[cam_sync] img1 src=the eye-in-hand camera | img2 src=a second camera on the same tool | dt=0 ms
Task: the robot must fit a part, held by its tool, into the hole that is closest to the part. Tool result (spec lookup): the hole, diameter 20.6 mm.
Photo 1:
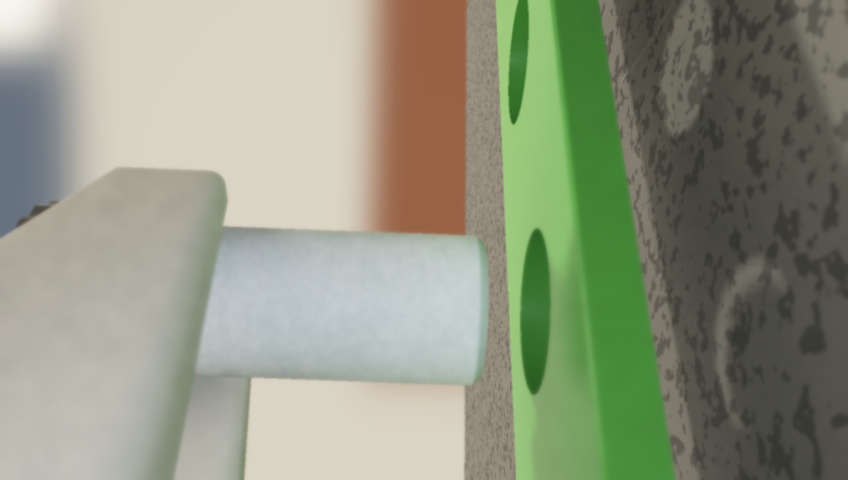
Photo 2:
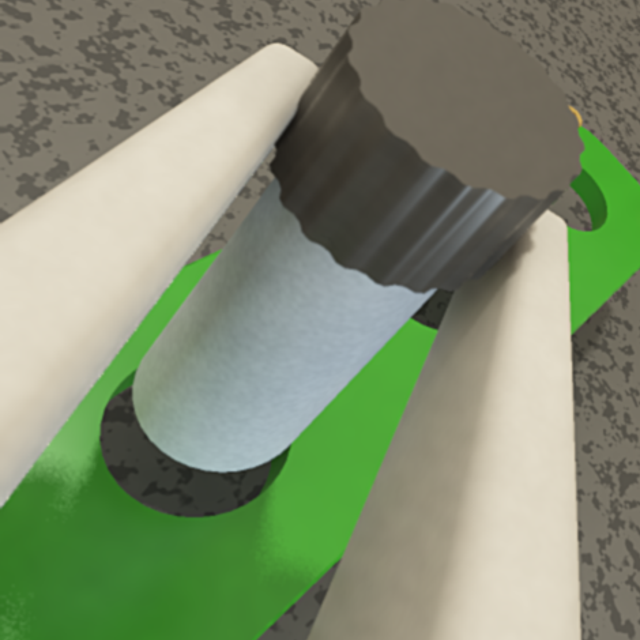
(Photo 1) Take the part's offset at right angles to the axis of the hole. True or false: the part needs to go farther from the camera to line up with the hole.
False
